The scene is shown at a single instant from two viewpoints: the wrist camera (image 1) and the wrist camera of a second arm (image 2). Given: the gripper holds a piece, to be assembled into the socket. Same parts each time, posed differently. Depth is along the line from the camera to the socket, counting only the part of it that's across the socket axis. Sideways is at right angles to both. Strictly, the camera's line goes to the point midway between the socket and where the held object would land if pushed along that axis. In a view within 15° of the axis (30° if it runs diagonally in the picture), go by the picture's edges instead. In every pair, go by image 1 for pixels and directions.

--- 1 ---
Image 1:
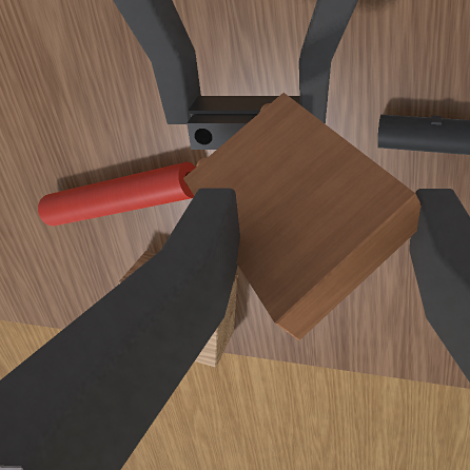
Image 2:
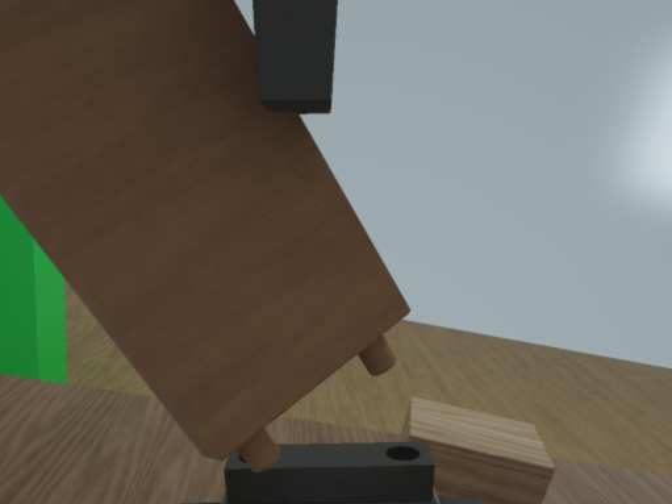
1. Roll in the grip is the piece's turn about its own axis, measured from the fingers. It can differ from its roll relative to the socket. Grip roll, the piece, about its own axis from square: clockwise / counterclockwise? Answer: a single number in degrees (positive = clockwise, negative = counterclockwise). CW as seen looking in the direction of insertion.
-29.3
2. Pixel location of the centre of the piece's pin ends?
(235, 137)
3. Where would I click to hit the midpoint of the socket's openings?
(241, 136)
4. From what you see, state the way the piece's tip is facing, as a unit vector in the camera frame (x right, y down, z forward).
[-0.51, -0.47, 0.72]

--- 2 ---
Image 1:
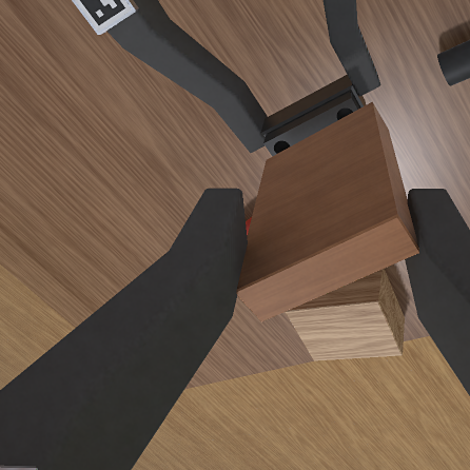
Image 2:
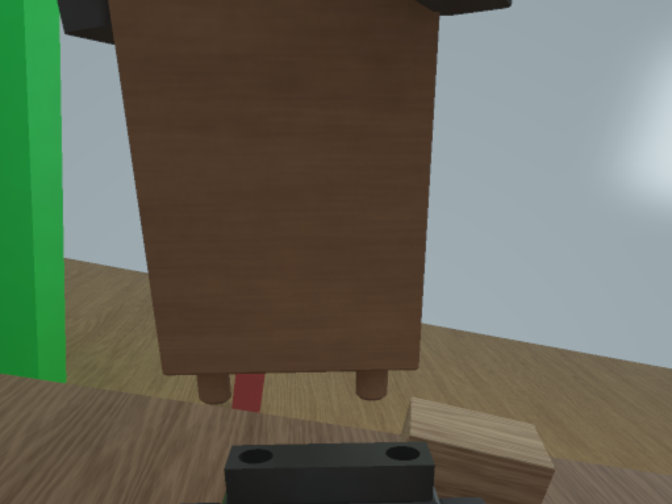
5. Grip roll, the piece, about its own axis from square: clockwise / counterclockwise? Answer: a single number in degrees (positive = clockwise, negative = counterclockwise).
-30.9
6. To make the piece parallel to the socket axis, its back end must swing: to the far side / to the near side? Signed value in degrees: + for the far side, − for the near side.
-0.2
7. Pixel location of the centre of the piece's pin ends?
(326, 136)
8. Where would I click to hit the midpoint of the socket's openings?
(313, 132)
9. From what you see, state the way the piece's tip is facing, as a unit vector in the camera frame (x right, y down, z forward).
[0.02, -0.49, 0.87]

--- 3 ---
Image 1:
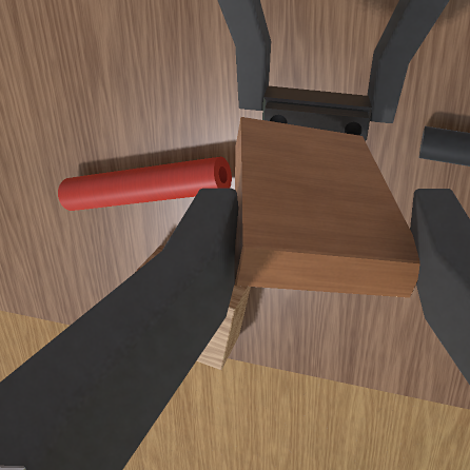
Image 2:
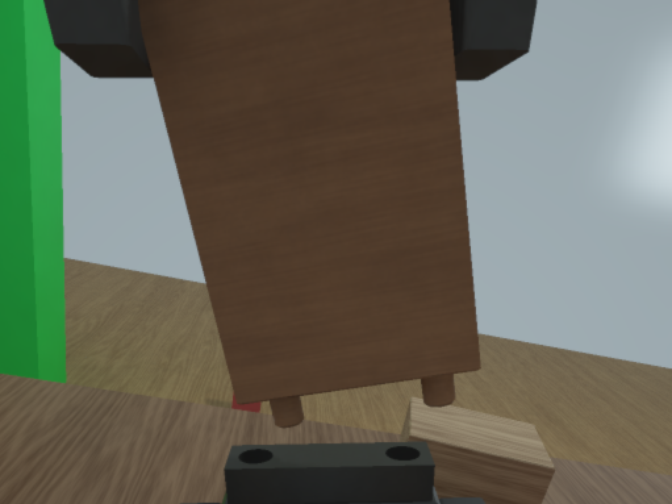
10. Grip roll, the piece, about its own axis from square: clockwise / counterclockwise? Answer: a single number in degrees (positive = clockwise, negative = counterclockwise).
14.3
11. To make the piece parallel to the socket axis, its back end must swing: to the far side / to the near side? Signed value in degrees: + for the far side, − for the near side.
-4.4
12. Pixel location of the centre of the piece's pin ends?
(297, 132)
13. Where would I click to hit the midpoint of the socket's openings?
(315, 126)
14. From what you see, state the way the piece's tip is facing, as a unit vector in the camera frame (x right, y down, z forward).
[-0.15, -0.51, 0.85]
